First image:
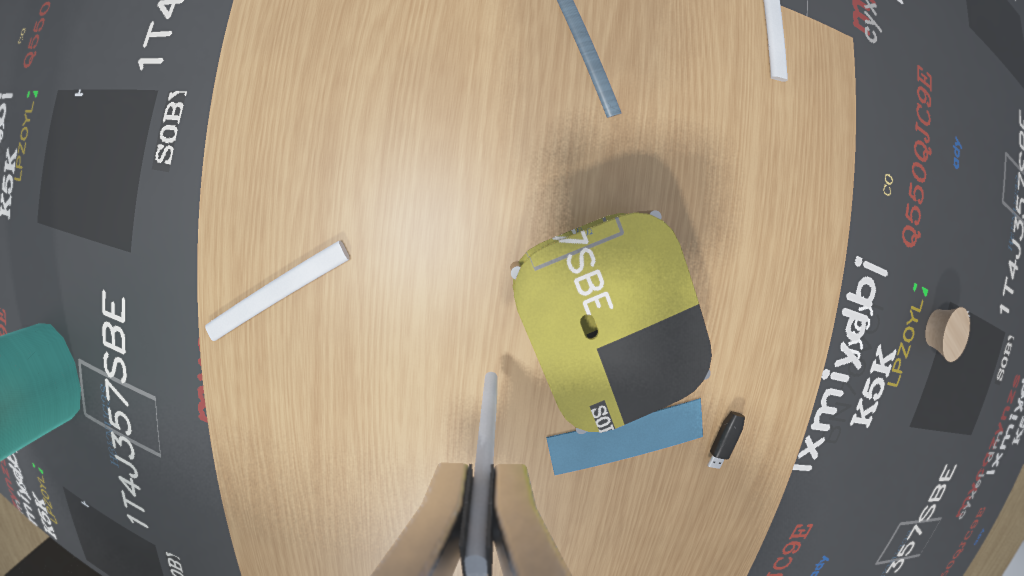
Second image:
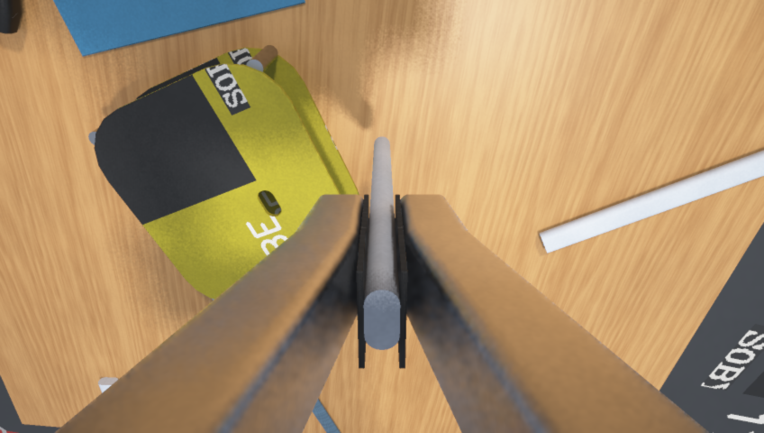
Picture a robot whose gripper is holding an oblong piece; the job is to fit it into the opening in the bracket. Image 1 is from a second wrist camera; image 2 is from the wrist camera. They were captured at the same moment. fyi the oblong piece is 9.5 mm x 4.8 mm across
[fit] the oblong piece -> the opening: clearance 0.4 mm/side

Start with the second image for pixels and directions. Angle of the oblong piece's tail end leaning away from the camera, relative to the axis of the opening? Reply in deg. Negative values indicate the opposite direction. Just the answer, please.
-8
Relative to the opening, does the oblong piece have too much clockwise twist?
Yes.
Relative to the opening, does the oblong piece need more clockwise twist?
No.
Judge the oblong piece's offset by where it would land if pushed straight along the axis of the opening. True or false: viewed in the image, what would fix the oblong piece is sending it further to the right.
False
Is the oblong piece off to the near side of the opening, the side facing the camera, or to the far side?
near
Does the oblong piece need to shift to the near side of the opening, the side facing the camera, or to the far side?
far
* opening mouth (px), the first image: (589,327)
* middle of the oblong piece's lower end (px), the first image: (491,382)
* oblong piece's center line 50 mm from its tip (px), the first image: (484,466)
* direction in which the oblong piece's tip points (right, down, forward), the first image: [0.00, -0.32, 0.95]
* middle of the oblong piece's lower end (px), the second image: (381,152)
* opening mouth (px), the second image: (269,204)
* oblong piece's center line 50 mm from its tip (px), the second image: (381,214)
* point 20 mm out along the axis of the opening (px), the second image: (254,237)
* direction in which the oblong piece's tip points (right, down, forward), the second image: [0.00, -0.38, 0.92]
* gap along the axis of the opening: 4 mm
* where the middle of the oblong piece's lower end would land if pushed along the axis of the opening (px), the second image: (382,147)
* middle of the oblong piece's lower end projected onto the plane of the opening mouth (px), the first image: (491,379)
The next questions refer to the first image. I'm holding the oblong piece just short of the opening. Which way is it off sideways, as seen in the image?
Left.
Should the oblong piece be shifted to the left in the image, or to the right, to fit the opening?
It should be shifted to the right.
